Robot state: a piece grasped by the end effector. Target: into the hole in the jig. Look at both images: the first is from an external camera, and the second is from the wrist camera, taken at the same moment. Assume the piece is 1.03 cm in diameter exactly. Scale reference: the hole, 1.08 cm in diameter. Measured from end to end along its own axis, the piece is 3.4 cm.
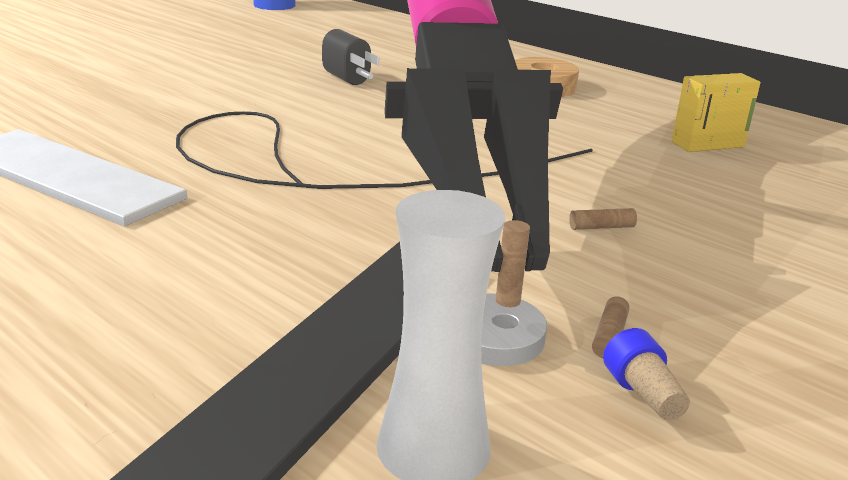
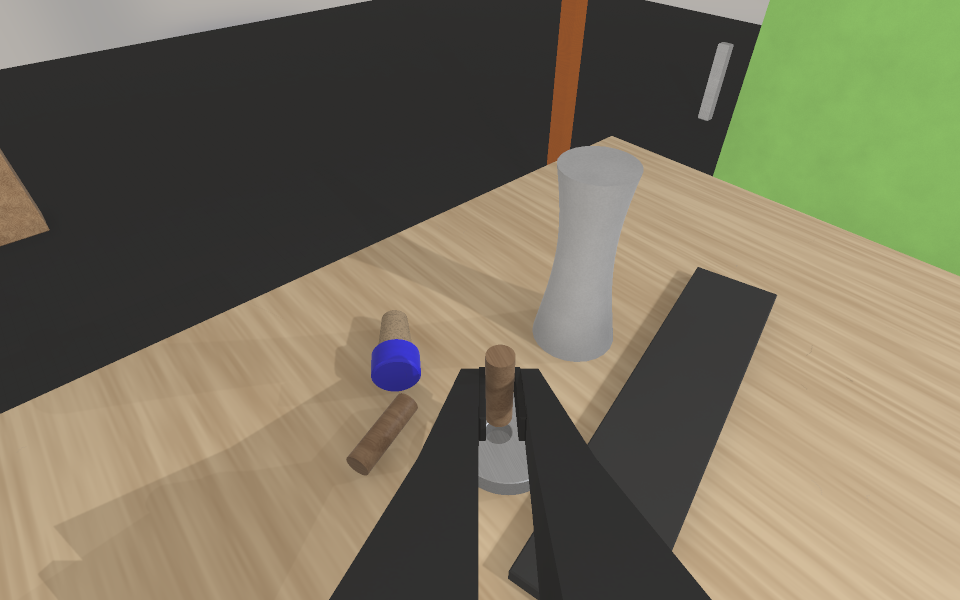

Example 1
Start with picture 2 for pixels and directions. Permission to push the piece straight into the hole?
Yes. It's lined up and straight, so guide it straight in.
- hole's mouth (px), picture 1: [505, 320]
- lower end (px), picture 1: [508, 300]
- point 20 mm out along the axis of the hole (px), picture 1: [510, 279]
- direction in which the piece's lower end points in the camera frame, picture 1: [-0.05, 0.89, 0.45]
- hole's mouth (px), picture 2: [498, 431]
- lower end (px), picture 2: [498, 415]
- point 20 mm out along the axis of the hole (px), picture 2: [499, 399]
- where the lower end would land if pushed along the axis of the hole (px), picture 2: [498, 430]
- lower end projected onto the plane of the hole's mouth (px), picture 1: [505, 321]
